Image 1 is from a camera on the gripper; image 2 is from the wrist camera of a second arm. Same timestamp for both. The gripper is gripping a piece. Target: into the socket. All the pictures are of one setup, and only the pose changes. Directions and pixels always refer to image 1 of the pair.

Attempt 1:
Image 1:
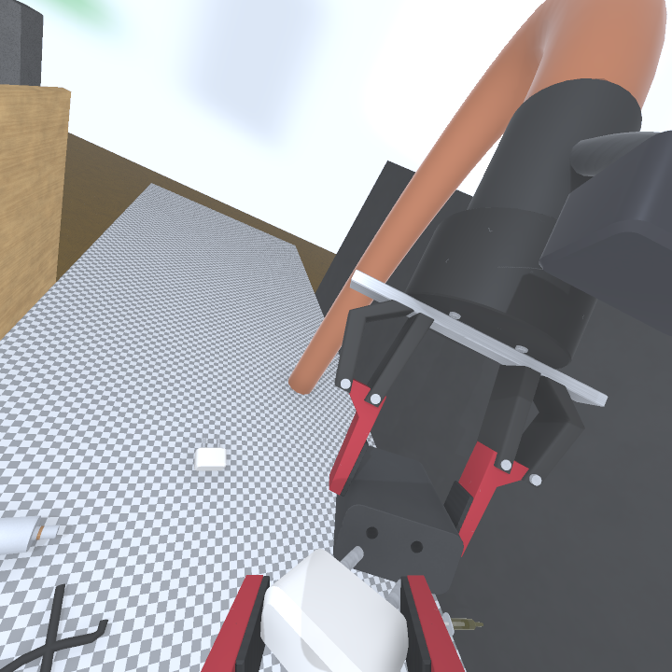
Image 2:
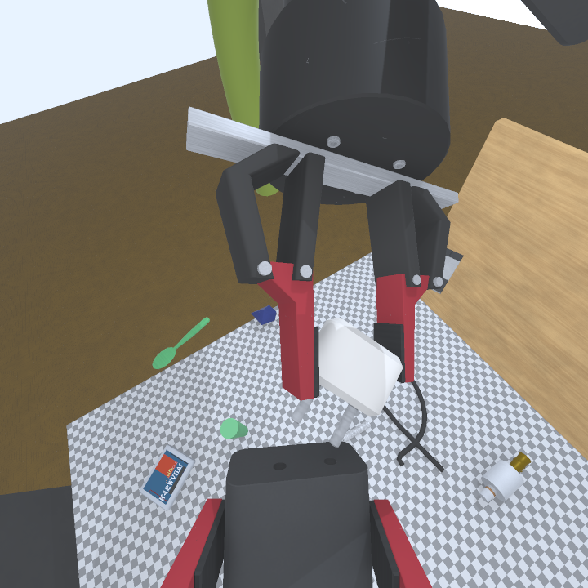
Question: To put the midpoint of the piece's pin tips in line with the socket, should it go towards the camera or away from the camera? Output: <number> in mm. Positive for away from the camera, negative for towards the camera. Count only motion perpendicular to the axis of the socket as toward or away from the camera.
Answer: -3.5

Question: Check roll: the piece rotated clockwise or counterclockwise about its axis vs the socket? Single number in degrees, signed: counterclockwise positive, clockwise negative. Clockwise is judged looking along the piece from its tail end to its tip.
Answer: 3

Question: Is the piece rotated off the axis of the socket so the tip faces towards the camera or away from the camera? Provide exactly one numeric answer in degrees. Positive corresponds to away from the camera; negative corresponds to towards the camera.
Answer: 16

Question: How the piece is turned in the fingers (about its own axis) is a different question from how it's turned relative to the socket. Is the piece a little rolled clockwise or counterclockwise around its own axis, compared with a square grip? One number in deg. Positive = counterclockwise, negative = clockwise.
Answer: -17

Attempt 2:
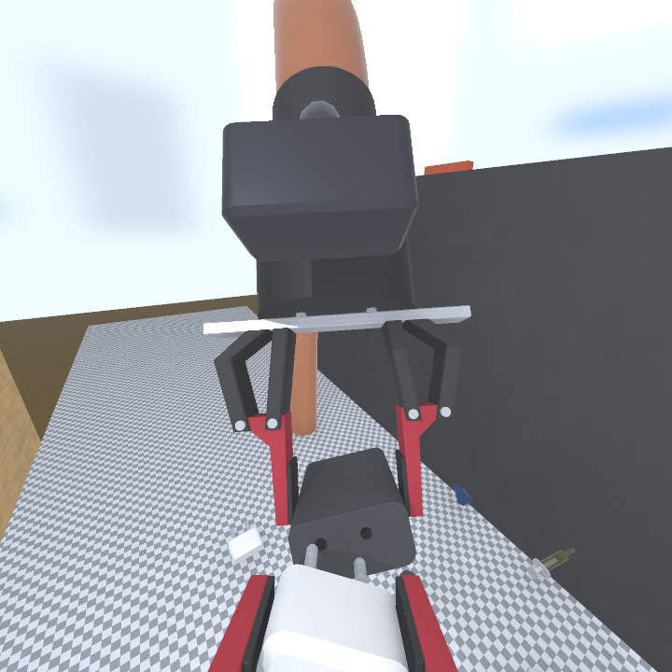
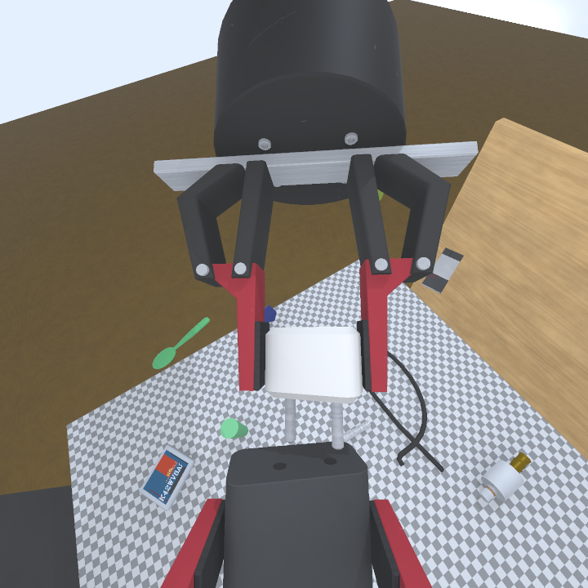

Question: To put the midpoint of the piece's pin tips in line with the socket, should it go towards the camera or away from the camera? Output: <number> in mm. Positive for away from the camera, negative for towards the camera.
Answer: -2.5

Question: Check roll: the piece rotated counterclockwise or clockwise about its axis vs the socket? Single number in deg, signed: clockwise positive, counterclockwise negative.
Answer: 29

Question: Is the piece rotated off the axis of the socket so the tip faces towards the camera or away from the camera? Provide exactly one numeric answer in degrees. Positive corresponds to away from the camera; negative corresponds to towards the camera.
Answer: 0

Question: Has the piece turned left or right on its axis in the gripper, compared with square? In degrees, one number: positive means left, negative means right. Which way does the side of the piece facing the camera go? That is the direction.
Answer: -15

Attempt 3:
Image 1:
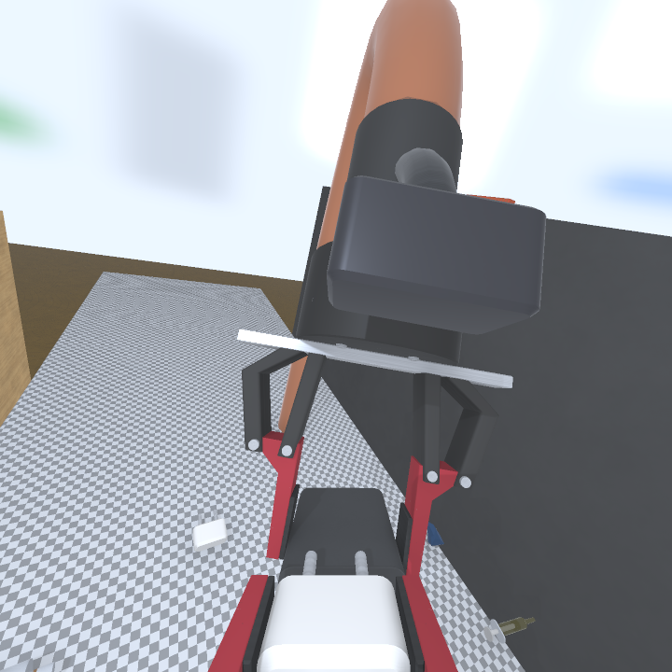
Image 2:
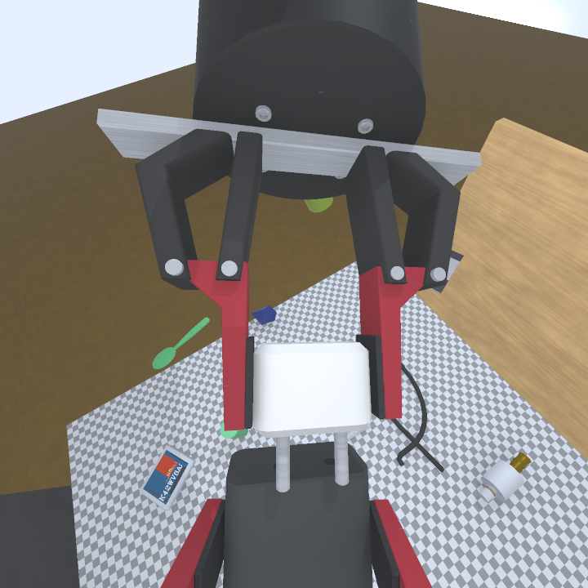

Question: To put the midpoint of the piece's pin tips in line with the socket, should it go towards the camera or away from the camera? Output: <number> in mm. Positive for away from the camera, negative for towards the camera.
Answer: 14.5

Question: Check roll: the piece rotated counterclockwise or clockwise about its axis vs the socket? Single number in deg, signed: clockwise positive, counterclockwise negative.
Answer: 0

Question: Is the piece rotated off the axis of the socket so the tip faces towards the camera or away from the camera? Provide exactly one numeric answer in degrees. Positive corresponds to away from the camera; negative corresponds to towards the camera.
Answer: 0

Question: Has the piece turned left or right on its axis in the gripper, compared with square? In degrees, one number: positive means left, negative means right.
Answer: 0

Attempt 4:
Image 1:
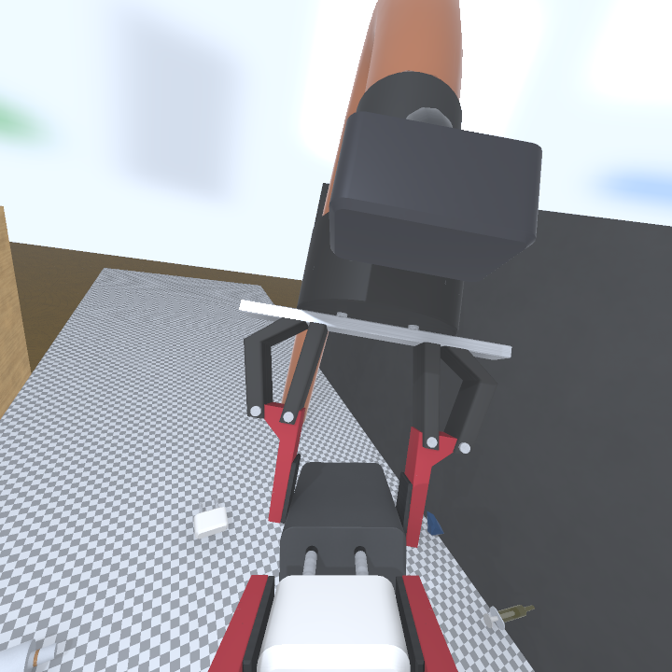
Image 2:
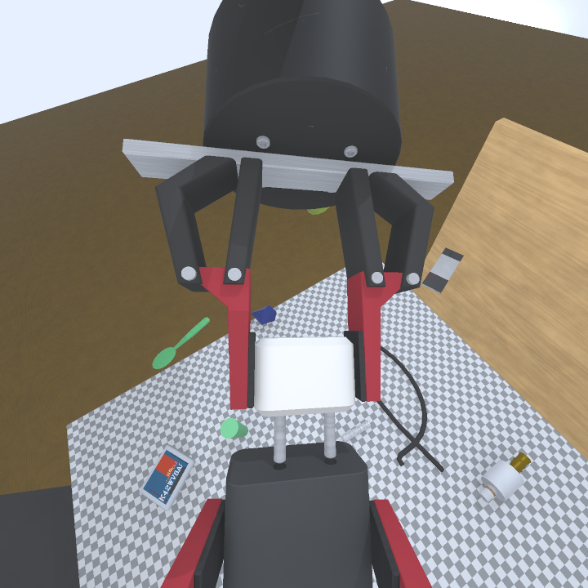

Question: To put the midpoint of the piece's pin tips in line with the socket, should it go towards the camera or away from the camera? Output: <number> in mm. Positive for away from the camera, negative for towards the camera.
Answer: 0.0

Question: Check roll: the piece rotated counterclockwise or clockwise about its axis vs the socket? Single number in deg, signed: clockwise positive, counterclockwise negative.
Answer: 0

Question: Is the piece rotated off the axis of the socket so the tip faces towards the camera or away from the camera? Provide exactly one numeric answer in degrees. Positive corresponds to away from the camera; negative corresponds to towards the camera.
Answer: 0

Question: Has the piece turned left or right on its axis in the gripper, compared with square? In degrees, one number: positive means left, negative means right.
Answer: 0

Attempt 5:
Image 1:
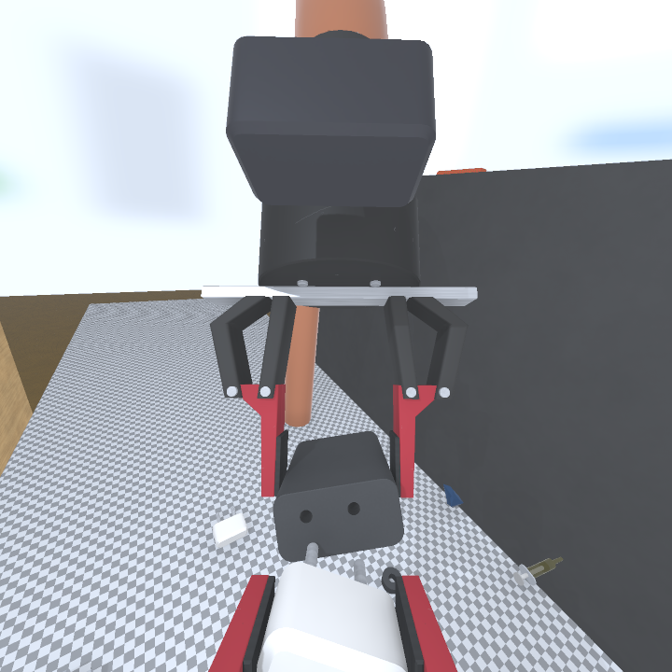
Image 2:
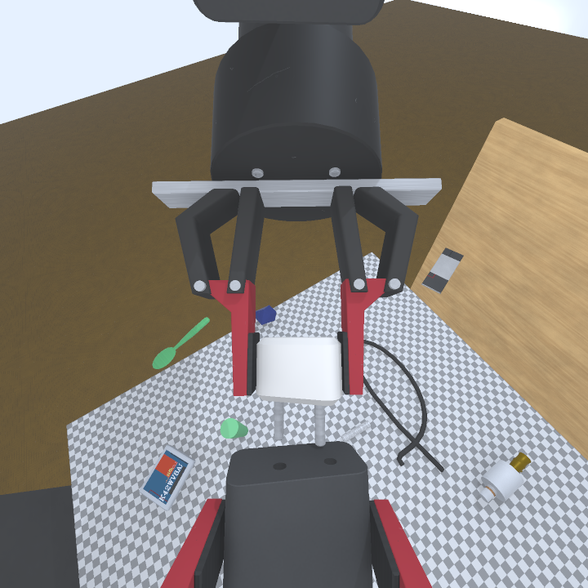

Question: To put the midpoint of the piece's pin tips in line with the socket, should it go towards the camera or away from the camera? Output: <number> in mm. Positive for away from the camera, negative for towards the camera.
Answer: -15.6

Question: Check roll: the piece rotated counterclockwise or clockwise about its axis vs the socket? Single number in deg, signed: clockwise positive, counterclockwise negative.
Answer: 28

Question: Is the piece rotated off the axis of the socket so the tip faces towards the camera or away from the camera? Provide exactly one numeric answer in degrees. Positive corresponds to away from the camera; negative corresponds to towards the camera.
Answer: 0

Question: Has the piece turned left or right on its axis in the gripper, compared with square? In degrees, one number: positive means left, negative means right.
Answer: -19
